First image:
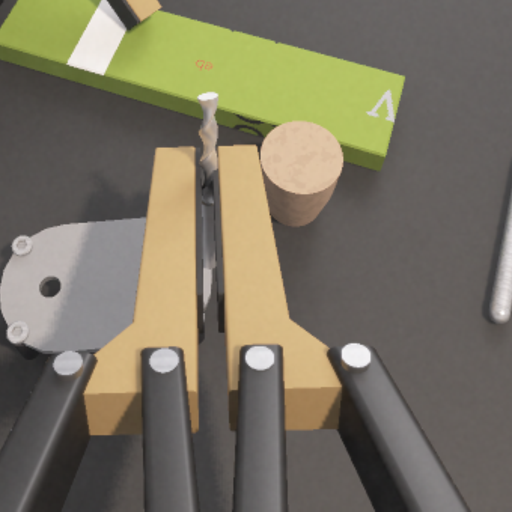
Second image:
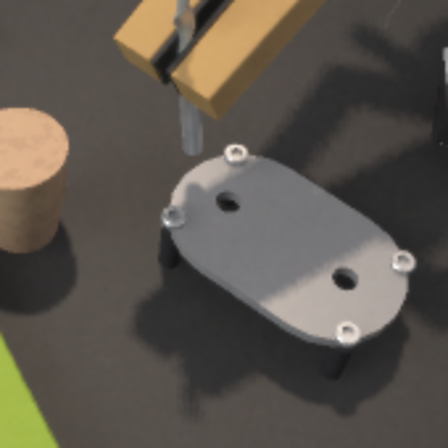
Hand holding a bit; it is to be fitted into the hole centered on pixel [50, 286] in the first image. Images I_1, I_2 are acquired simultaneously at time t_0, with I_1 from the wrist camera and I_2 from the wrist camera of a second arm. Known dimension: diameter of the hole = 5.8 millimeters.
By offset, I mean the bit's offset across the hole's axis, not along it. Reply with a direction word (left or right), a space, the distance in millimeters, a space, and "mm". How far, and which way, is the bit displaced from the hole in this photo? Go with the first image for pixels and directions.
right 40.4 mm

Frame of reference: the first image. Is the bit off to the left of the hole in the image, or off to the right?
It's off to the right.

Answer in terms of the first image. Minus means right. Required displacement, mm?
40.4 mm

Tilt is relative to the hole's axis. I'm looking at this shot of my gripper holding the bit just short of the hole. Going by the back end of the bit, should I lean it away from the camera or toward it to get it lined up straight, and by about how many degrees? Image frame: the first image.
Toward the camera, 9.9°

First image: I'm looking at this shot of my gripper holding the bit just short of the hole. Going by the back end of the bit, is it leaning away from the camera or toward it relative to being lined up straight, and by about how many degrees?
Away from the camera, 9.9°

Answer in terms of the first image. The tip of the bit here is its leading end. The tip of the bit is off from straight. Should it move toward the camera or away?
away

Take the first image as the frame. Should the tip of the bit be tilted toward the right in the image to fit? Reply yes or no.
yes
